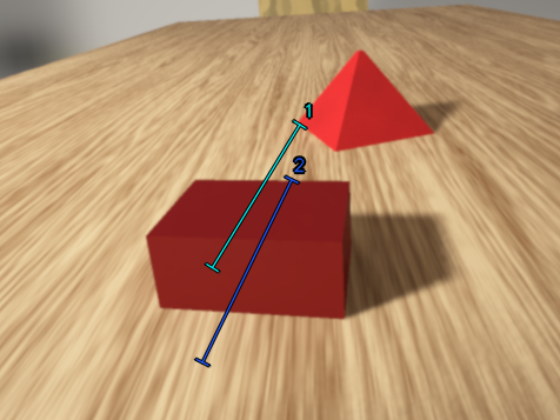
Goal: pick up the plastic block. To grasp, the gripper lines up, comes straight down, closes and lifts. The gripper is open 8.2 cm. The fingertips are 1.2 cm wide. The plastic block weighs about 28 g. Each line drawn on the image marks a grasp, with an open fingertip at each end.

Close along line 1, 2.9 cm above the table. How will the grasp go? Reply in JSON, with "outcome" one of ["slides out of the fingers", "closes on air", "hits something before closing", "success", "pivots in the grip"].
{"outcome": "closes on air"}
